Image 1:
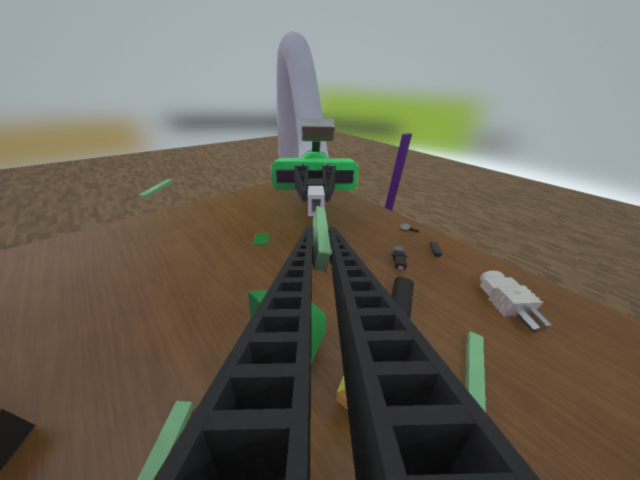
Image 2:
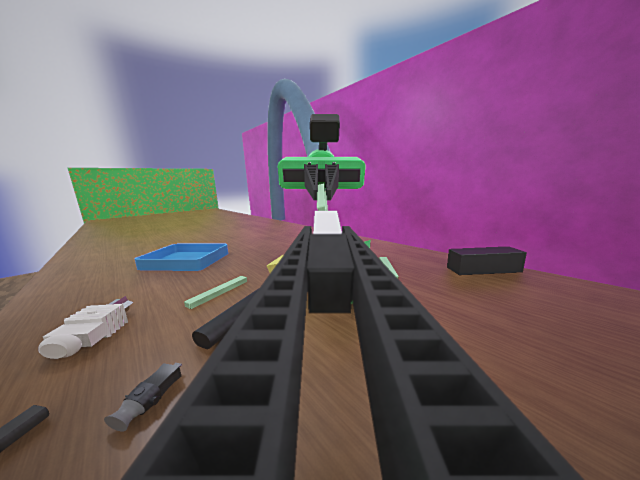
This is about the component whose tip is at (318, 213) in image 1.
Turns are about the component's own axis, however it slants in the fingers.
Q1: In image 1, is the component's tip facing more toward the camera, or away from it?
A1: Away
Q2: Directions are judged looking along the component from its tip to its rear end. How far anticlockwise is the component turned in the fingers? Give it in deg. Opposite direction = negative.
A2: 14.6
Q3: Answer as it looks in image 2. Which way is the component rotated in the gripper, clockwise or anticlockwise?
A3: Anticlockwise
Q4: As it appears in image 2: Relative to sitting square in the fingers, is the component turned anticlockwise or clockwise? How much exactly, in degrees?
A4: Anticlockwise, 14.6°
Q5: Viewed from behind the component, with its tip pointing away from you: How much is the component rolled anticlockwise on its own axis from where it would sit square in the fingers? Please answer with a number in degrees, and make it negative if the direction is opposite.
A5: -14.6
